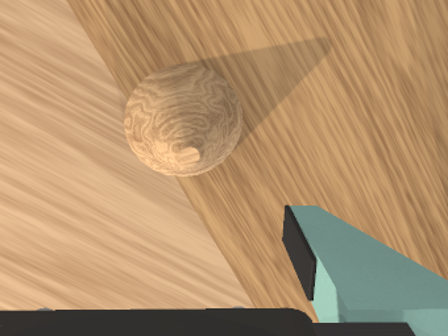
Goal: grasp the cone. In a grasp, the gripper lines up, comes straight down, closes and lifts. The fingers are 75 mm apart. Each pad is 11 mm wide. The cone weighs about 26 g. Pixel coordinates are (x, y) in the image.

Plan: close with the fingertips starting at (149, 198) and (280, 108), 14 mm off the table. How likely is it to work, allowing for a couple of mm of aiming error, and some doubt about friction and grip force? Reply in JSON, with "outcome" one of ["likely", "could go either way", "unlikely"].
{"outcome": "unlikely"}
